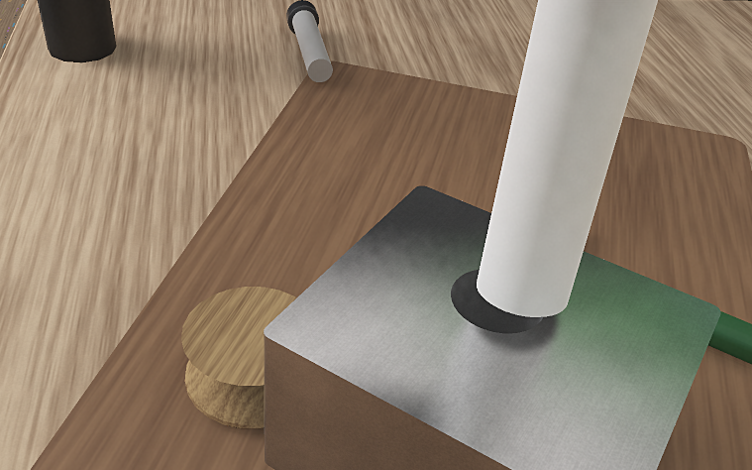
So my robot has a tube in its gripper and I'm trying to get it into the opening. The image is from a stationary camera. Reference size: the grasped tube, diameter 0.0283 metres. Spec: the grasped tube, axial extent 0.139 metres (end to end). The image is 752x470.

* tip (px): (521, 294)
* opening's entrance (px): (497, 299)
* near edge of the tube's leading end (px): (515, 314)
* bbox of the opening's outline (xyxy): [450, 268, 545, 333]
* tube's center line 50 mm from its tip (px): (560, 142)
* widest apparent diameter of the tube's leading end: 83 px
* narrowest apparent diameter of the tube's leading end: 40 px
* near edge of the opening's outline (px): (488, 330)
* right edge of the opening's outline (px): (544, 312)
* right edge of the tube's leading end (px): (562, 304)
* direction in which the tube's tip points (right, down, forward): [-0.09, 0.84, 0.53]
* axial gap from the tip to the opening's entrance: 4.3 mm
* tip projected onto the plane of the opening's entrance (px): (518, 304)
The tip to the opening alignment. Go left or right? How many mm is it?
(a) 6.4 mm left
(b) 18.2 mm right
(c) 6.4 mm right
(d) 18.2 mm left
a
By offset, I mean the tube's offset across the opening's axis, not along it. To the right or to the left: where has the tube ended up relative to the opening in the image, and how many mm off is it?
To the right, 6.4 mm
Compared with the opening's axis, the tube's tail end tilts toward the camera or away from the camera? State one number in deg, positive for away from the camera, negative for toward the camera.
+10.3
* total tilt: 10.5°
